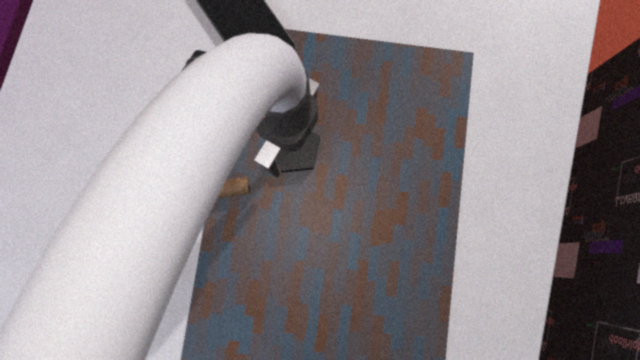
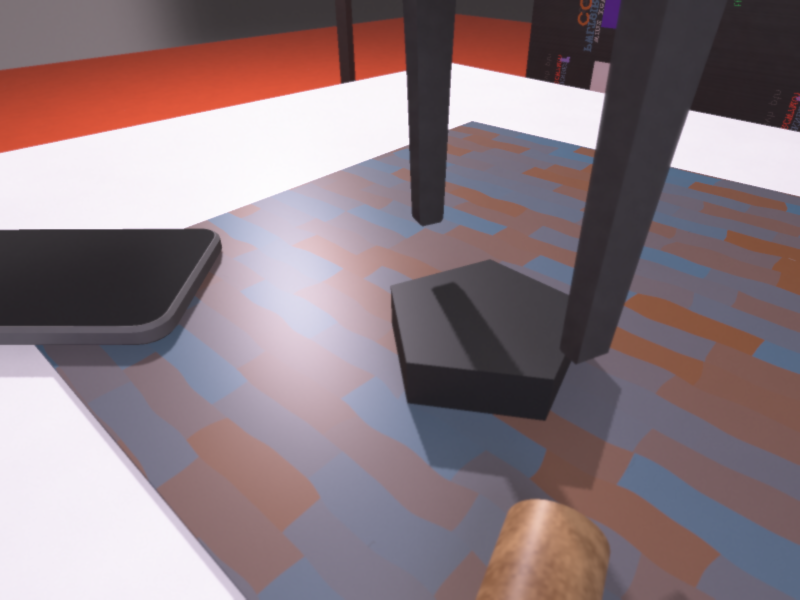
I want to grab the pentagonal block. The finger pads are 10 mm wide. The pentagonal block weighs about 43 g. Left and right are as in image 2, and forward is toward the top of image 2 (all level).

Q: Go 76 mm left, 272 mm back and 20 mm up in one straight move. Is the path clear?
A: Yes
